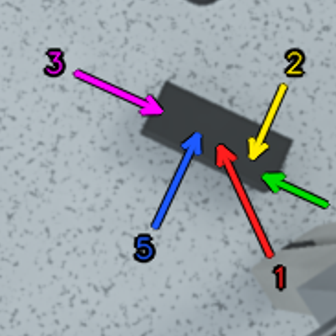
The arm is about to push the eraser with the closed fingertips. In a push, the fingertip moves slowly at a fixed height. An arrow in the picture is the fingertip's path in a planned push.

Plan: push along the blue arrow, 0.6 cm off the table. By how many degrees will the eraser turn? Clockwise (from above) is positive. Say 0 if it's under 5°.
33
